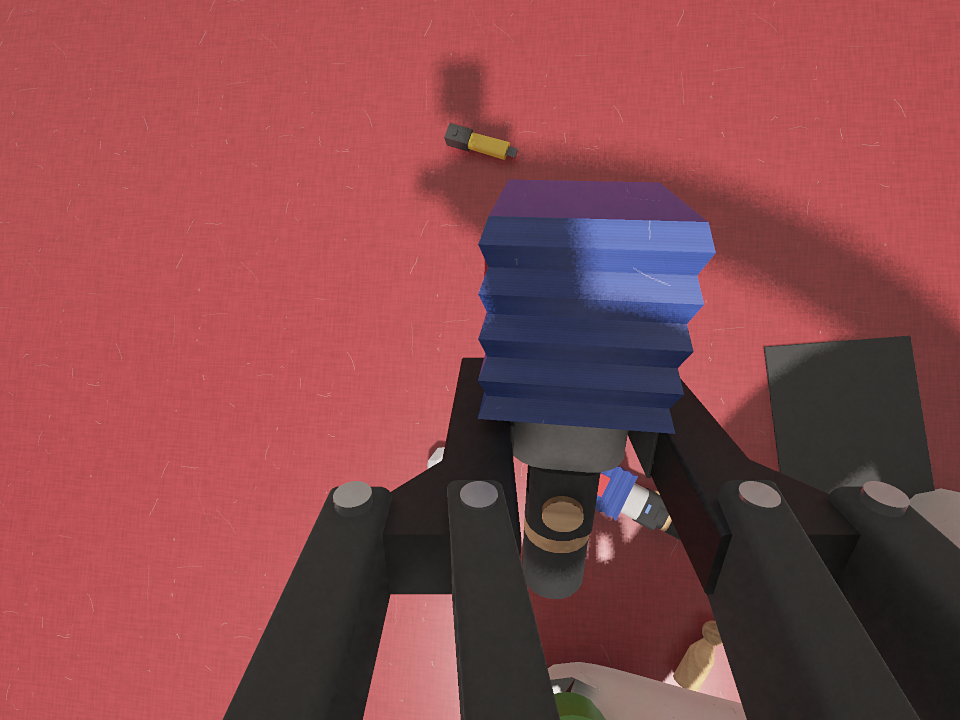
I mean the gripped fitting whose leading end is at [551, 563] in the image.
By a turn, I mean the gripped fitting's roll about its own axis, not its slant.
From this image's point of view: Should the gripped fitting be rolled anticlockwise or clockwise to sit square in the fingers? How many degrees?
Anticlockwise, 8°
